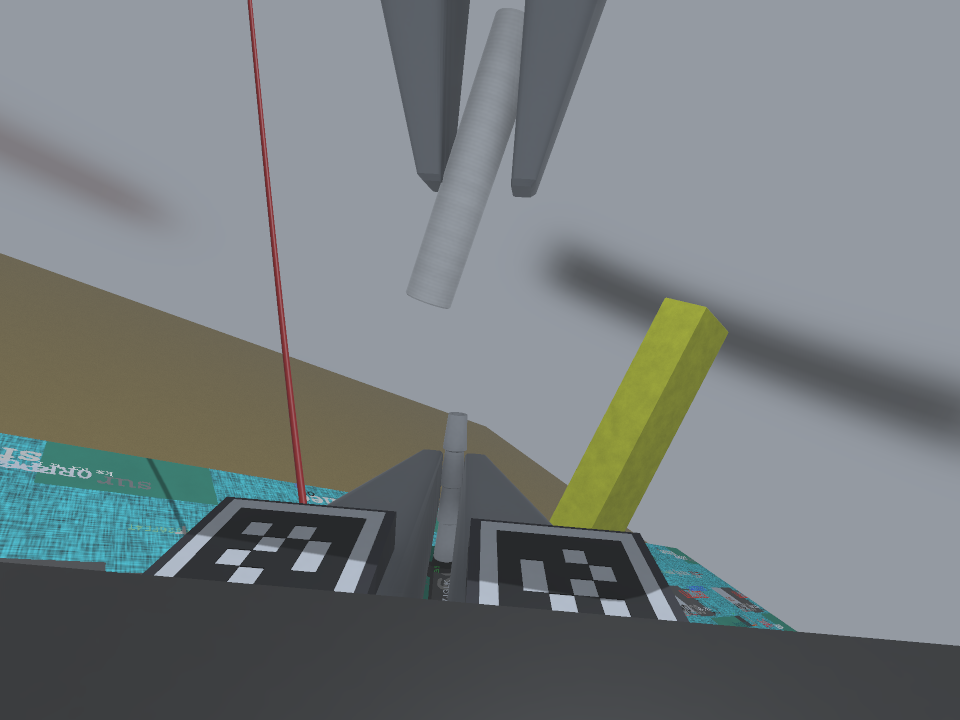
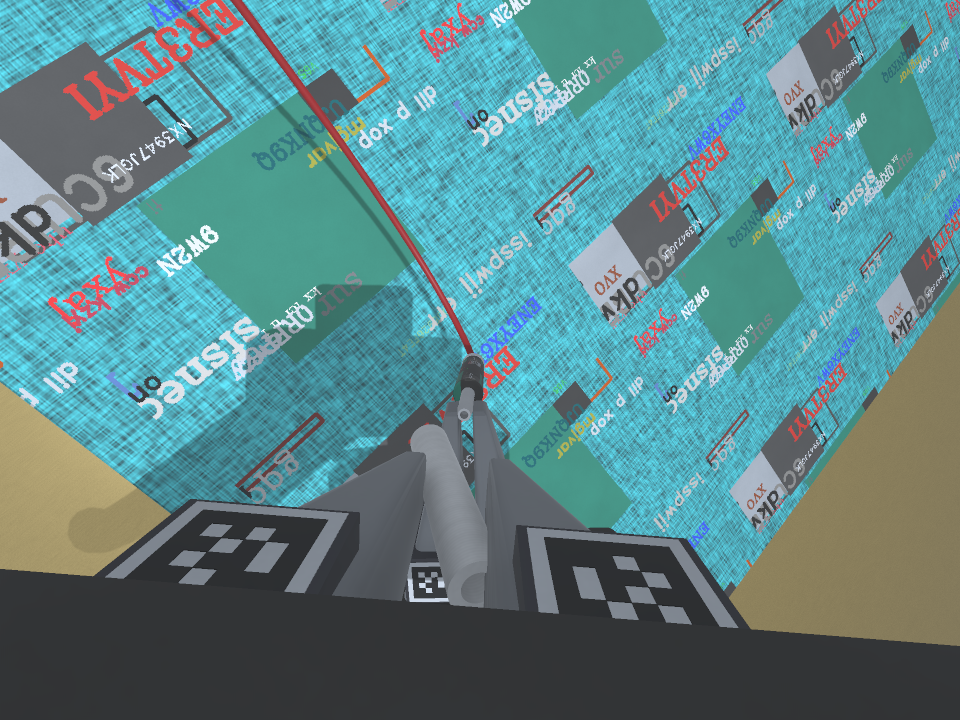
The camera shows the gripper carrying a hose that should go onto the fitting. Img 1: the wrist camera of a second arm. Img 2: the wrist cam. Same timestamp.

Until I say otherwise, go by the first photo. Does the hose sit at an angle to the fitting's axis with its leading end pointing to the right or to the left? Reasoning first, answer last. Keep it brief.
Leading end at [427, 301]
50 mm back along its center line: [518, 30]
If it were straight, that would be at [449, 35]
The difference has a component of 67.1 px to the right
At about 5.53 px/mm, that's 67.1 / 5.53 = 12.1 mm
Its rear end leans asin(12.1 / 50) = 14° that way, so its leading end points to the left
So: Left
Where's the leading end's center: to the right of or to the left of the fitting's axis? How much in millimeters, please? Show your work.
Leading end at [427, 301], fitting at [457, 413]
Gap along the axis ≈ 21.9 mm
Pushed straight on, it lands at [418, 411]
Its miss has a component of 39.2 px to the left
Scale that way ≈ 5.01 px/mm
Offset = 39.2 / 5.01 = 7.8 mm
So: Left, 7.8 mm
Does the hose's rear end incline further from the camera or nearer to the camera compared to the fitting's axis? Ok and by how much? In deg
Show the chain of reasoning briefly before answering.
If it were straight, the hose would be seen about 93° from end-on
It's seen about 83° from end-on
Its rear end leans 93 - 83 = 10° nearer to the camera, so its leading end points further from the camera
So: Nearer, 10°
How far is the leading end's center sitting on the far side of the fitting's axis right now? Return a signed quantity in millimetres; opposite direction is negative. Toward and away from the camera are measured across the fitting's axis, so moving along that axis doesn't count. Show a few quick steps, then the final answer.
The first photo: leading end at [427, 301], fitting at [457, 413]
The second photo: leading end at [428, 441], fitting at [464, 414]
Let g be the gap along the axis, d the offset away from the first photo's camera, and s the offset to the right in the first photo
s ≈ -7.8 mm
In the first photo it looks 21.4 mm out along the axis: 0.98 g + 0.19 d + 0.01 s = 21.4
In the second photo it looks 7.9 mm out along the axis: 0.25 g - 0.93 d - 0.27 s = 7.9
Solving: g = 22.0 mm, d = -0.3 mm
So: -0.3
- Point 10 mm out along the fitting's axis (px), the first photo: [462, 364]
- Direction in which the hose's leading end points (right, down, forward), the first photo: [-0.34, 0.92, 0.20]
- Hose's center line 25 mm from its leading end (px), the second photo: [446, 494]
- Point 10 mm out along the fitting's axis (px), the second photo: [462, 424]
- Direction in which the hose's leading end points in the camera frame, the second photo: [-0.25, -0.26, 0.93]
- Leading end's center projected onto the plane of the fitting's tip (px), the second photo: [437, 418]
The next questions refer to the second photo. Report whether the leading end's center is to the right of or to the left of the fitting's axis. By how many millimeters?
Left, 7.2 mm
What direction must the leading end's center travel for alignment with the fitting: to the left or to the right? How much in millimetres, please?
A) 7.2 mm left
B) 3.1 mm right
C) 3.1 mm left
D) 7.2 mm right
D
